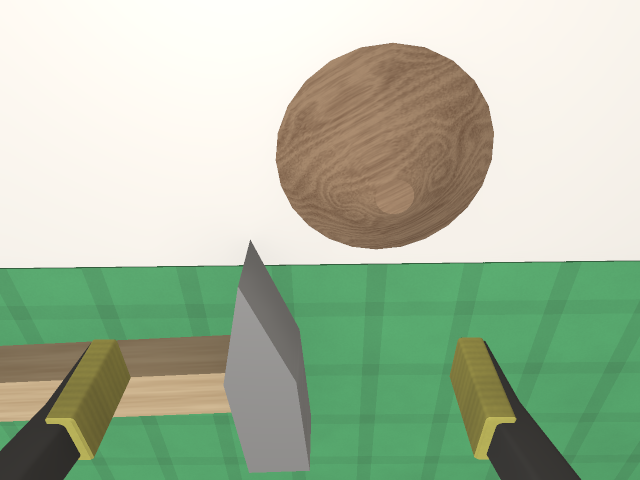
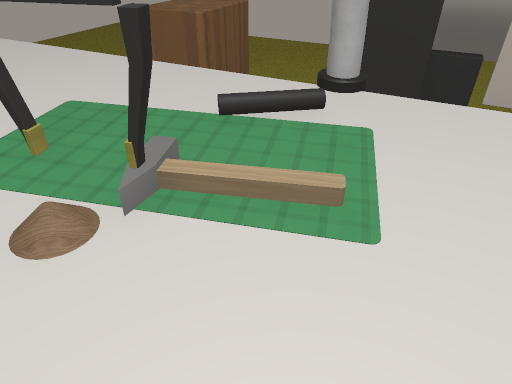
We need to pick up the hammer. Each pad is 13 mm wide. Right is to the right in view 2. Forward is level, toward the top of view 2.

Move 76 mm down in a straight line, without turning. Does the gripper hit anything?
Yes
